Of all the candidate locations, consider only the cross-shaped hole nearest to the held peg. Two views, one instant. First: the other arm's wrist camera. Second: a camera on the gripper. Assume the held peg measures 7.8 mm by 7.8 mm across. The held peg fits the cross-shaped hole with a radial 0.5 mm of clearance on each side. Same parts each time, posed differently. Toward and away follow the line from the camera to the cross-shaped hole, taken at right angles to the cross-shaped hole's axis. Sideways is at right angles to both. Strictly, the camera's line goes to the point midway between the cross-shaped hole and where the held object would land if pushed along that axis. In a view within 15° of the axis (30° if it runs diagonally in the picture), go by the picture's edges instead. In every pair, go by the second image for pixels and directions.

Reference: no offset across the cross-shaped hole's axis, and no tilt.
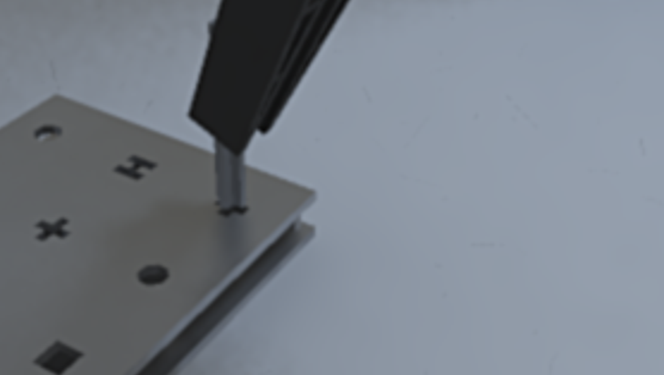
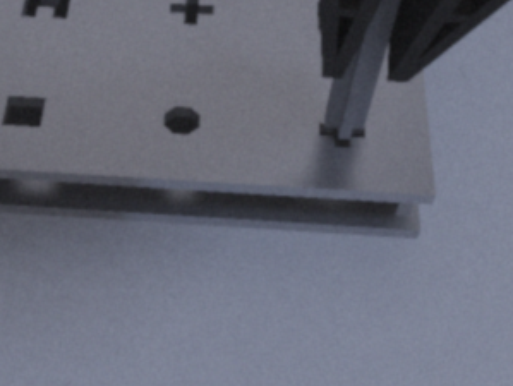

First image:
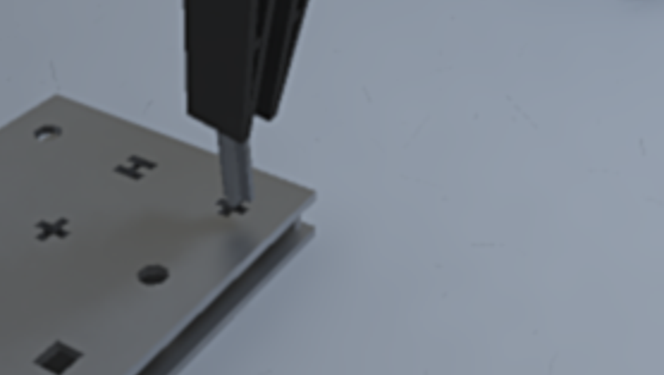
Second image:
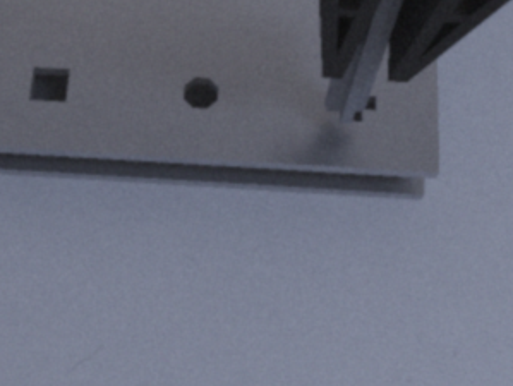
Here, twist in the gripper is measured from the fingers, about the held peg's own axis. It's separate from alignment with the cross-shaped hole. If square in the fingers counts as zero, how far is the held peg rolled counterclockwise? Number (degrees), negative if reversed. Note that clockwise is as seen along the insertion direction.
5

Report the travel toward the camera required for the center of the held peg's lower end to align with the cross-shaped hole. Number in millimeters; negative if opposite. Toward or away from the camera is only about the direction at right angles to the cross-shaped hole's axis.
-5.6

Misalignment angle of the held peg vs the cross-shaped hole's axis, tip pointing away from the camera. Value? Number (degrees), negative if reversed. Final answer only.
-4

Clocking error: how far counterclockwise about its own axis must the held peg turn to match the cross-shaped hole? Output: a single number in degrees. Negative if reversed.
-5
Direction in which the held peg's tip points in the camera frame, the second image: [0.02, 0.37, 0.93]

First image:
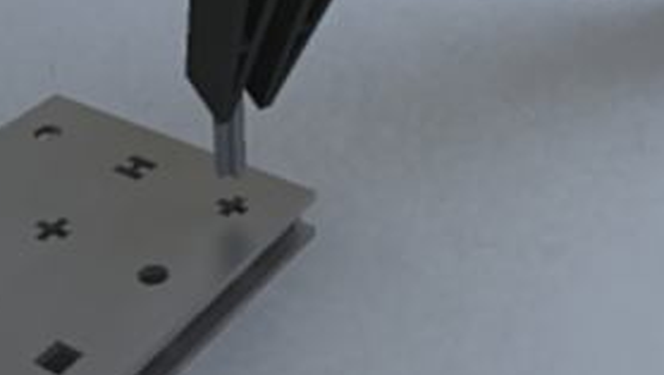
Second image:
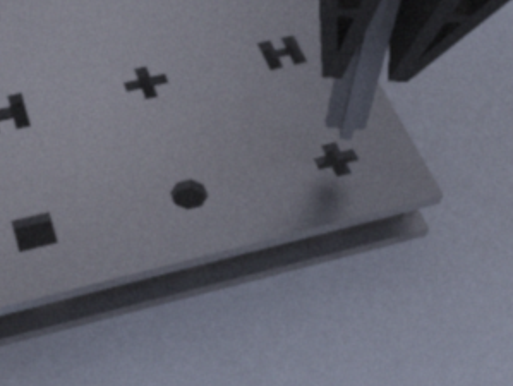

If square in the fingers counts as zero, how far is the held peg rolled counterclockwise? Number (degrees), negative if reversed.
0

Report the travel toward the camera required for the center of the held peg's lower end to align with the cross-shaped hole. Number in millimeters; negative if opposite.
-0.2

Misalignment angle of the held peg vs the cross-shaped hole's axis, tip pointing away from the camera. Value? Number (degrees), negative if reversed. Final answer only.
0

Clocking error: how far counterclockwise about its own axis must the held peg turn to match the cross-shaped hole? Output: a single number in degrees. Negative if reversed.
21
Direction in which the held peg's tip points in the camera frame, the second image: [0.01, 0.53, 0.85]

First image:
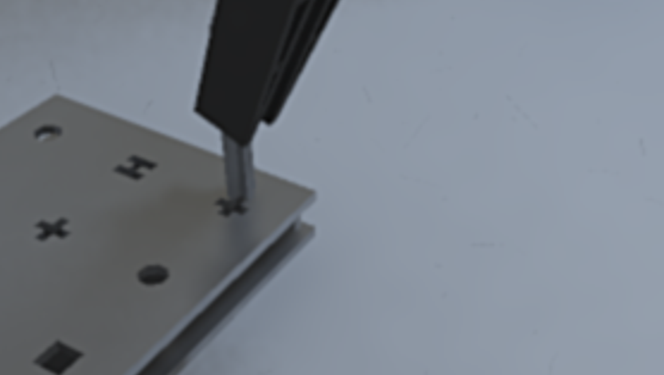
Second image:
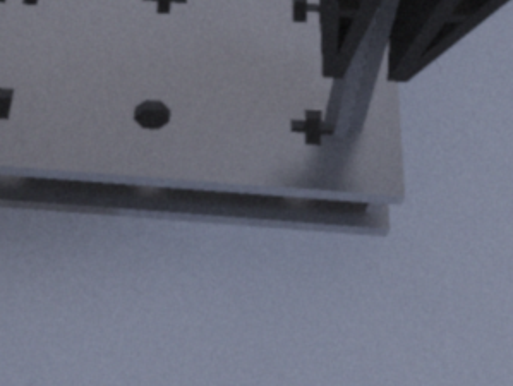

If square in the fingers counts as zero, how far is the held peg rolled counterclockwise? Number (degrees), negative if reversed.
-16

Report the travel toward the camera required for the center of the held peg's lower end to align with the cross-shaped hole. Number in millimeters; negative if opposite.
2.3

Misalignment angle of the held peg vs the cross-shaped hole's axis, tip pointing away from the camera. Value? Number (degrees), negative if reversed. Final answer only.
-2

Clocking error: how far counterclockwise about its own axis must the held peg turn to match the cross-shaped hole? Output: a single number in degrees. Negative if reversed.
16
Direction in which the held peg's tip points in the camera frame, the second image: [0.00, 0.53, 0.85]

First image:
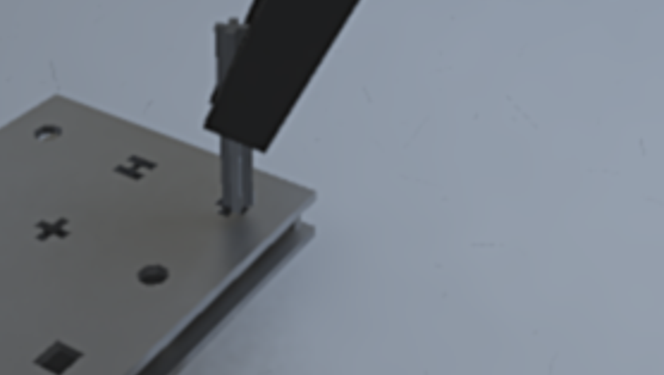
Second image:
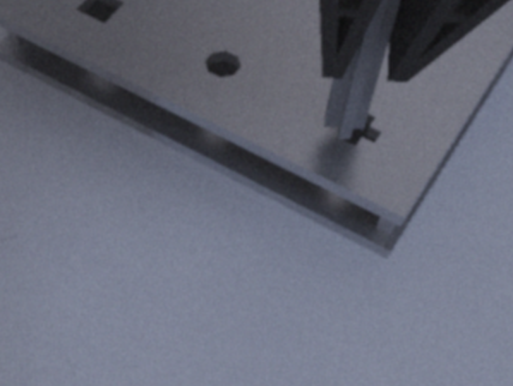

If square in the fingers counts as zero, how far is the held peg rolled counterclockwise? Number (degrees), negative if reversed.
0

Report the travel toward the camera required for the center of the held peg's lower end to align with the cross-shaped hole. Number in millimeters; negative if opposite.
-2.9

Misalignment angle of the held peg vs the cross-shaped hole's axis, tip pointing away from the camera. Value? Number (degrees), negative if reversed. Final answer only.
0

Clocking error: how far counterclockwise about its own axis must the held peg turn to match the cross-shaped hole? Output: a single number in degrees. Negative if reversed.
-29
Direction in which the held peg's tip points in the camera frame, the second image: [0.00, 0.53, 0.85]

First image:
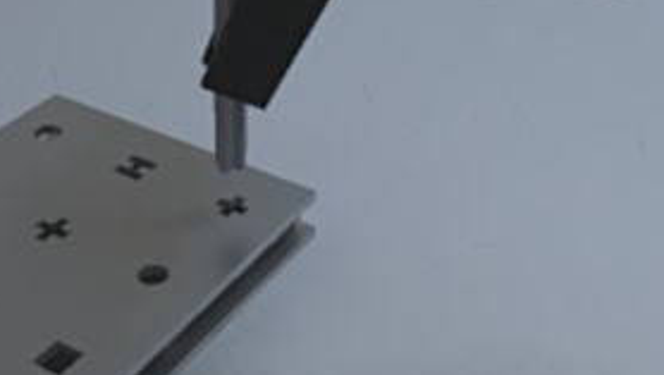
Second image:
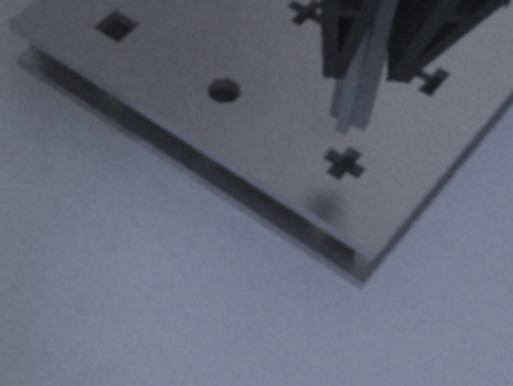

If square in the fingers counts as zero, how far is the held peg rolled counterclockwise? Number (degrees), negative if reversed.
-27

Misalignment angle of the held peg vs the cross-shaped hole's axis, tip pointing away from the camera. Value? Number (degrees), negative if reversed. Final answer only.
3

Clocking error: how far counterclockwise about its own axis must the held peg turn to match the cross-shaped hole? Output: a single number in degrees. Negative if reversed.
-8
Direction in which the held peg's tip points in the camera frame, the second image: [0.04, 0.49, 0.87]
